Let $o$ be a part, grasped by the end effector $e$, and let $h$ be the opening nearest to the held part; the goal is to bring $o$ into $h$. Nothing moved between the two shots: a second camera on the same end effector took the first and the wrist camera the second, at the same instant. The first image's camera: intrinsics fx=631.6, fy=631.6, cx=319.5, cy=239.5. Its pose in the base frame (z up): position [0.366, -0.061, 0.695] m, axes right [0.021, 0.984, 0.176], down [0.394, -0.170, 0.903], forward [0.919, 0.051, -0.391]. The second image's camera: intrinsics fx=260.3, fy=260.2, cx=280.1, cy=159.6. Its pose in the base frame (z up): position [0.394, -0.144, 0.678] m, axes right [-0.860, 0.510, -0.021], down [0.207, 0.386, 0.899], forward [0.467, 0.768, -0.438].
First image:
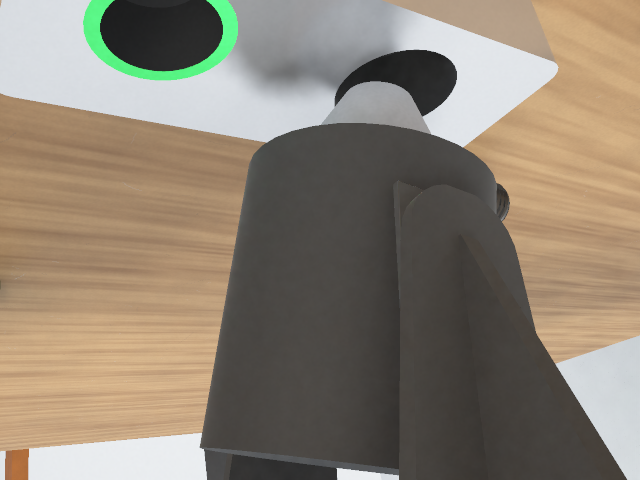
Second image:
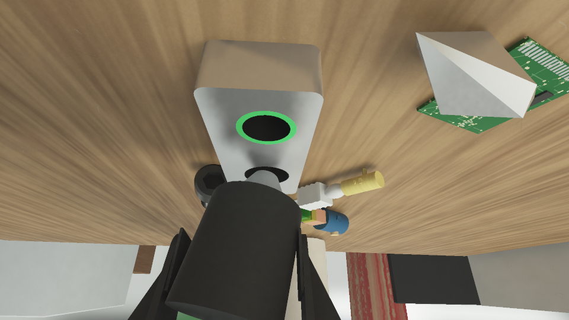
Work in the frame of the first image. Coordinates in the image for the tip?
(378, 101)

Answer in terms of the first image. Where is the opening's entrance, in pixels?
(395, 92)

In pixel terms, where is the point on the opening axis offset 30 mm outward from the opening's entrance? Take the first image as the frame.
(433, 230)

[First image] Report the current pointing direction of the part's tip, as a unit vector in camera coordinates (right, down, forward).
[0.12, -0.93, 0.35]

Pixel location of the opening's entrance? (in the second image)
(266, 175)

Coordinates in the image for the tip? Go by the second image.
(266, 177)

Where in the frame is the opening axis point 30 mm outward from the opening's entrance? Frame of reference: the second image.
(264, 232)

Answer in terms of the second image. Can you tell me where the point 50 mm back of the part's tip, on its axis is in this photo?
(236, 277)

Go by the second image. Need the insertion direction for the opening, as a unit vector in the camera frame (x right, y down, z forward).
[0.02, -0.90, 0.44]

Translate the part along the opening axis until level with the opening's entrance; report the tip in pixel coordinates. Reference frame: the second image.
(266, 172)

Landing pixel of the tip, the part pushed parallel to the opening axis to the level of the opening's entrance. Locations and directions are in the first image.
(374, 88)

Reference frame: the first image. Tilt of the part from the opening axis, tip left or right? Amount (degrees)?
right, 17°

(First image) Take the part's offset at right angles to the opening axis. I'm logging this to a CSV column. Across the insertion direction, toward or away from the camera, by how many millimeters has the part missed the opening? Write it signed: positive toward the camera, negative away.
3
